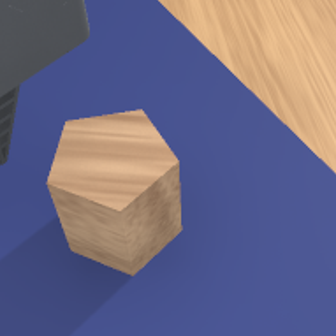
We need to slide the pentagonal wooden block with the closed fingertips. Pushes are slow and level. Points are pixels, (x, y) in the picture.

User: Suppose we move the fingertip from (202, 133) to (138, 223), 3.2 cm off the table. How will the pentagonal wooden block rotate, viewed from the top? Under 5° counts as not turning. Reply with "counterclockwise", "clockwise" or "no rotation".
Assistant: clockwise

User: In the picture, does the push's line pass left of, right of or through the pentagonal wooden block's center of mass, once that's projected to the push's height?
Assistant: Right of it

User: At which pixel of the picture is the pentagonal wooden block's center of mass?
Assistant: (118, 193)

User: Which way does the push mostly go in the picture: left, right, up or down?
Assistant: down
